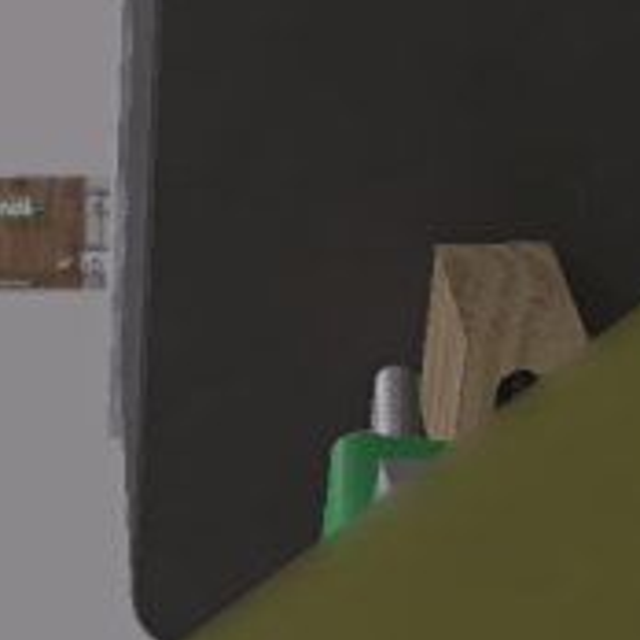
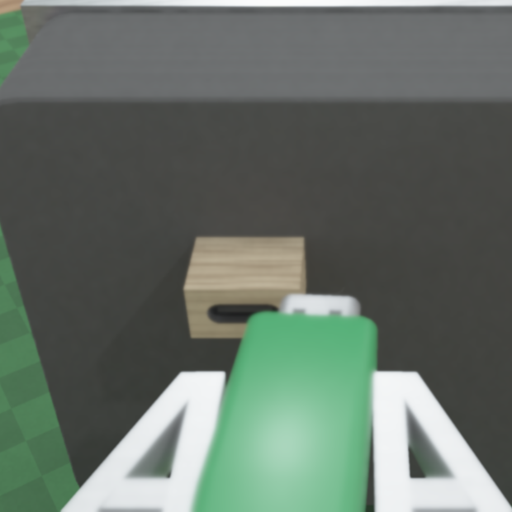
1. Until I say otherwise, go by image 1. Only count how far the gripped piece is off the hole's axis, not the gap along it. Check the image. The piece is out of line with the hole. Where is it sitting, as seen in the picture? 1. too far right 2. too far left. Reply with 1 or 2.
2
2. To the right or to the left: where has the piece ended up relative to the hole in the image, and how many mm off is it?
To the left, 7.1 mm
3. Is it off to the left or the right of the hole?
left
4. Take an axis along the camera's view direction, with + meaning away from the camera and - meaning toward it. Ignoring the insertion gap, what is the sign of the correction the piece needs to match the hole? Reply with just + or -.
+
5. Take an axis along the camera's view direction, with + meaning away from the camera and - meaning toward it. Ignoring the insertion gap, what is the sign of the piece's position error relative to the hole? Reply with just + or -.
-
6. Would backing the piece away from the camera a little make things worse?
No
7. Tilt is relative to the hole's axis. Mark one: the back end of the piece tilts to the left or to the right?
left
